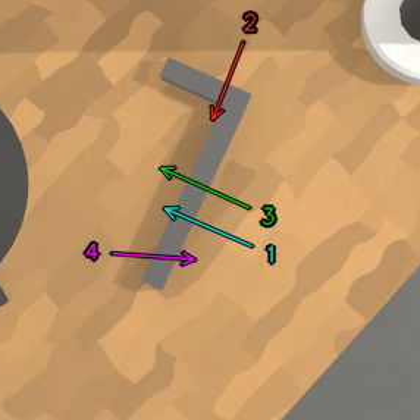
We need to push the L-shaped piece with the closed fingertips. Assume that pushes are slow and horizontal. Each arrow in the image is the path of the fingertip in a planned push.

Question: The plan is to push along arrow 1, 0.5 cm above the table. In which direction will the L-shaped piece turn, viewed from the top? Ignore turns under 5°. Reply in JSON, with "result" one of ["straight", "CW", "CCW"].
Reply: {"result": "CW"}
